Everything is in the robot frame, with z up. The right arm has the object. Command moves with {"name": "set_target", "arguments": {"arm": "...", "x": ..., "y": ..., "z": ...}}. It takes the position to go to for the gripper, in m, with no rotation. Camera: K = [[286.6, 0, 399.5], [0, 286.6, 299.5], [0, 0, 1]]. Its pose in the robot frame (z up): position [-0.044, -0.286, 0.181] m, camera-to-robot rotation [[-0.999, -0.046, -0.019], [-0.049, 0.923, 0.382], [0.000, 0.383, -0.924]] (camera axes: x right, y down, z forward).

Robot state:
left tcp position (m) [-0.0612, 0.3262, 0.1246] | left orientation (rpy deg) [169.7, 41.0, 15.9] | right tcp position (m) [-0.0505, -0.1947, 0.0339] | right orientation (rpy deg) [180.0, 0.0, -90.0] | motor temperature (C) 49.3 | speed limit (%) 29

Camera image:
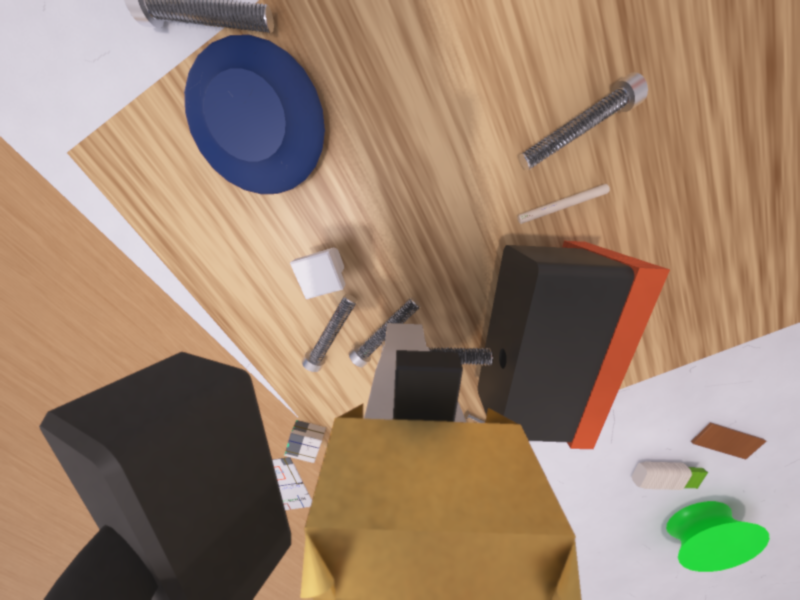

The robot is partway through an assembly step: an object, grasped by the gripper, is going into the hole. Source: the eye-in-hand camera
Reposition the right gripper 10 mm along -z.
{"name": "set_target", "arguments": {"arm": "right", "x": -0.0505, "y": -0.1947, "z": 0.0239}}
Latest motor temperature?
49.3 C
